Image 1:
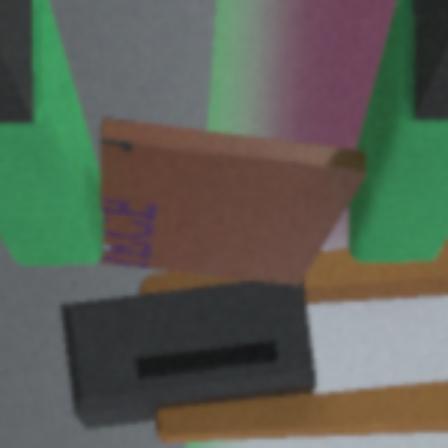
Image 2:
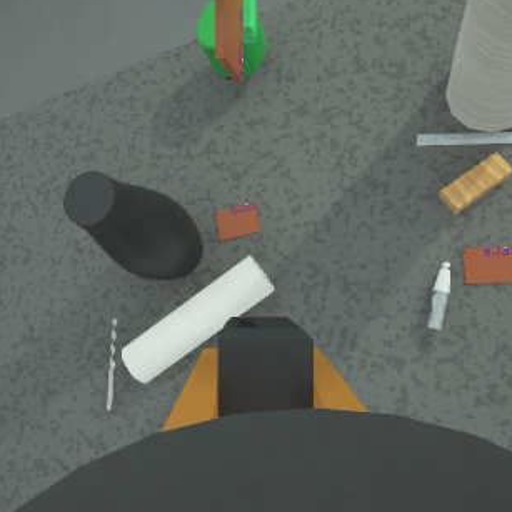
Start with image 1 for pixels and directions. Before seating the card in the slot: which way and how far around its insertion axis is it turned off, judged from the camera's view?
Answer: clockwise 11°
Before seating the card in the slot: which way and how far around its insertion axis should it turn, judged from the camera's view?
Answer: counterclockwise 11°
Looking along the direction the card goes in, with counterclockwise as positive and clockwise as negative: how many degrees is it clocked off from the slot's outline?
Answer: -11°
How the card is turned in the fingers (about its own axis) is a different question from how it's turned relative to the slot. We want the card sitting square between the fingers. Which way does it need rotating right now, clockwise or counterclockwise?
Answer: It needs rotating counterclockwise, by 4°.
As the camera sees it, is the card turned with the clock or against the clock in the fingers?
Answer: with
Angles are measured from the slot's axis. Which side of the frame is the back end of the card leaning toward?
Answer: Right
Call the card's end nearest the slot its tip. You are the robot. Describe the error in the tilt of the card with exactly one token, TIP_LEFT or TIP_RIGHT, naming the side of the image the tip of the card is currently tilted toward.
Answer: TIP_LEFT
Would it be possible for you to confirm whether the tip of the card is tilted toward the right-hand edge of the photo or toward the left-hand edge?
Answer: It is tilted toward the left-hand edge.
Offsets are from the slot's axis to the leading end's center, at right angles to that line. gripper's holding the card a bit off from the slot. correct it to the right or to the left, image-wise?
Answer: to the left
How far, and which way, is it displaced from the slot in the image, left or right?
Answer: 0.8 mm right
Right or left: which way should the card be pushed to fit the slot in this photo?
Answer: It should be pushed to the left.
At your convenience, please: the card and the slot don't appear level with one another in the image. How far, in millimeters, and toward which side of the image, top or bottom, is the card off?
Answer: Toward the bottom, 4.1 mm
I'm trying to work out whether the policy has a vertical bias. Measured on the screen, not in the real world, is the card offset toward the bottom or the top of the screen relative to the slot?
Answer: Bottom
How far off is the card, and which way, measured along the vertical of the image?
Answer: 4.1 mm toward the bottom
